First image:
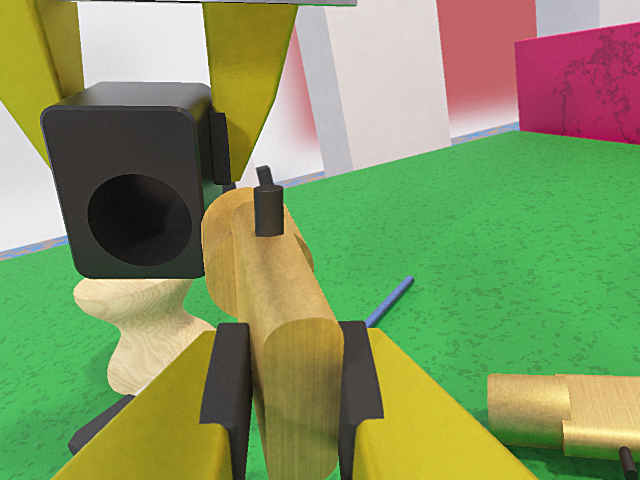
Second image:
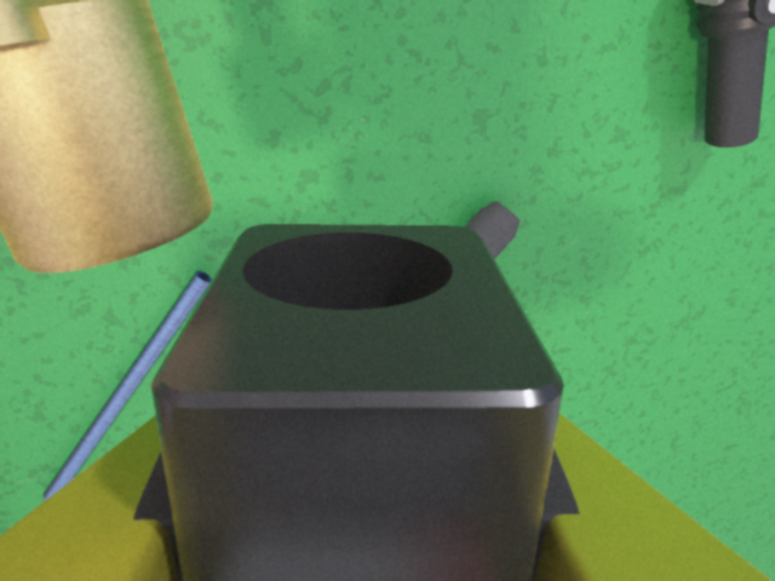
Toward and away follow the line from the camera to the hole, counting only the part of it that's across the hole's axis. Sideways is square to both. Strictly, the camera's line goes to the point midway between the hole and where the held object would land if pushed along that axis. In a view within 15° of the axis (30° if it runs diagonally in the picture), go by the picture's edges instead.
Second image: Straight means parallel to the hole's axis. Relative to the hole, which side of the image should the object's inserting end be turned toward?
Left
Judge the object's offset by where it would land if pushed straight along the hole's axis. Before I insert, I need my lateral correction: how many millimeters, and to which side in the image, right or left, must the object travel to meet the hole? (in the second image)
31.5 mm, right
